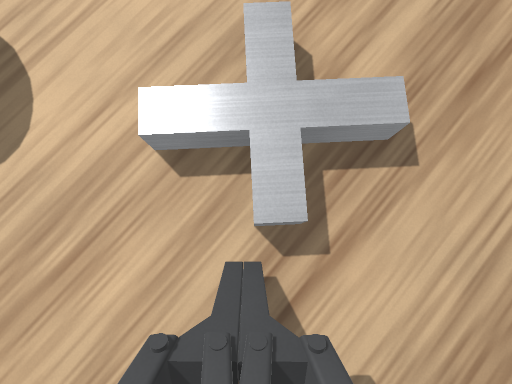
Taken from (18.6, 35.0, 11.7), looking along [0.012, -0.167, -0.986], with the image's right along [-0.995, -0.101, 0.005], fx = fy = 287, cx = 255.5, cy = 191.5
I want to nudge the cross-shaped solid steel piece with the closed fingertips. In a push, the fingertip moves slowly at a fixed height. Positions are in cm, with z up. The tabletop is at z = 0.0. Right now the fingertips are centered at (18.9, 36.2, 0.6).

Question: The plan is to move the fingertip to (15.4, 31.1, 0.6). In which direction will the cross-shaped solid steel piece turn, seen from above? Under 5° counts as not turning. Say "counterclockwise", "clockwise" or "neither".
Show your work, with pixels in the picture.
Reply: The push goes from (243, 273) to (342, 150).
In the picture, it goes mostly up.
The center of mass is at (271, 115).
The push's line passes right of the center of mass.
Pushing up, right of the center of mass, turns it counterclockwise.
Answer: counterclockwise
